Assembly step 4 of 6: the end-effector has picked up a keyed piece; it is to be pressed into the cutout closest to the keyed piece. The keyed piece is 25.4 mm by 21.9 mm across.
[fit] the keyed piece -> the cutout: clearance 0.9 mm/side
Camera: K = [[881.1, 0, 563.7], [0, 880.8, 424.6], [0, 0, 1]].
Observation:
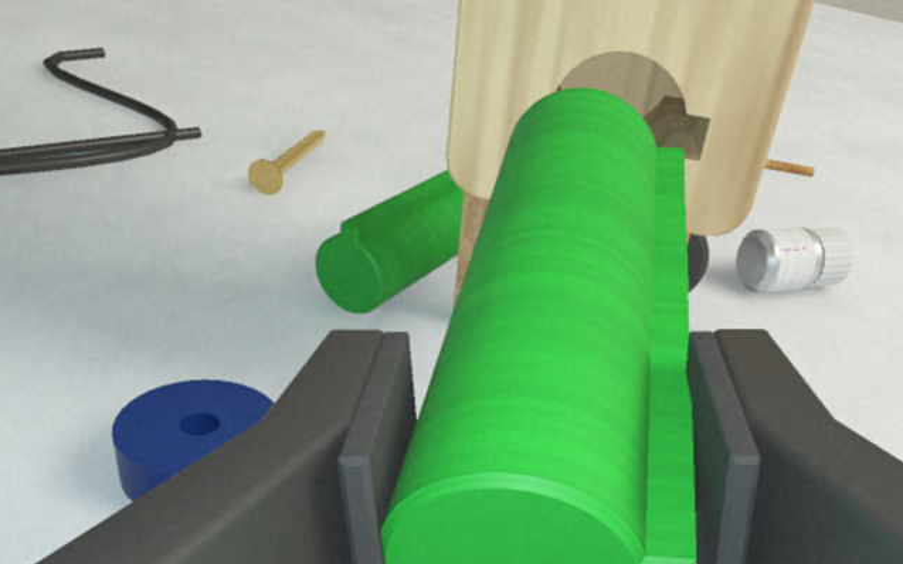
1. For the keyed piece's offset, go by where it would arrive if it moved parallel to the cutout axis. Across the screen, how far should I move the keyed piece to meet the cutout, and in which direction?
5.4 mm to the right
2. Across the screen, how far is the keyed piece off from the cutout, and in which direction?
5.4 mm to the left
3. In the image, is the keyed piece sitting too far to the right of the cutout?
No
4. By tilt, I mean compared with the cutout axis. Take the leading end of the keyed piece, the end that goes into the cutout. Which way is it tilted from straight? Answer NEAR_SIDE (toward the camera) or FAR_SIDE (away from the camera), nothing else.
NEAR_SIDE
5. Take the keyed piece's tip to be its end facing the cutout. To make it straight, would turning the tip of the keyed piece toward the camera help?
No
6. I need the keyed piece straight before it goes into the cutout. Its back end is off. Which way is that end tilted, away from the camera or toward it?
Away from the camera.
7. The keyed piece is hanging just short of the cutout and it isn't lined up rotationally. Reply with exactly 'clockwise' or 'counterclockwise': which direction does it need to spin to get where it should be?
clockwise
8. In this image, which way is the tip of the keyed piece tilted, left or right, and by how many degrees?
Right, 3 degrees
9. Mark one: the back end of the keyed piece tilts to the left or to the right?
left
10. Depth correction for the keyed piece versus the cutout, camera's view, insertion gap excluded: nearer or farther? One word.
farther
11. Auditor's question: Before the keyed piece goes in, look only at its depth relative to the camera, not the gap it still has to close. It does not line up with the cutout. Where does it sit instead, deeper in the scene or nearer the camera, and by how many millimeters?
Nearer the camera, 2.5 mm
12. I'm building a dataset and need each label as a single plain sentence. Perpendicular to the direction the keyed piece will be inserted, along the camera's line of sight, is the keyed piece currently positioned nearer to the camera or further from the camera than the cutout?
It is positioned nearer to the camera.
